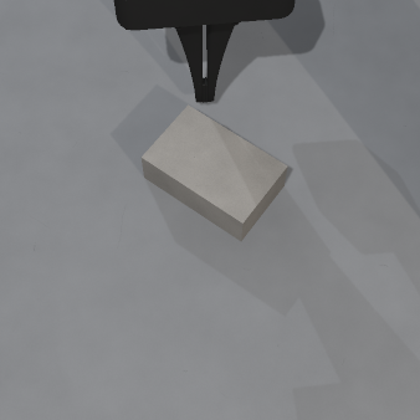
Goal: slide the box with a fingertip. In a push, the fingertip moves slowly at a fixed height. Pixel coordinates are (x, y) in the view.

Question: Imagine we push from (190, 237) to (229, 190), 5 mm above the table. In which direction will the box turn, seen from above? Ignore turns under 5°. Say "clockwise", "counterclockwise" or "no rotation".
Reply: counterclockwise
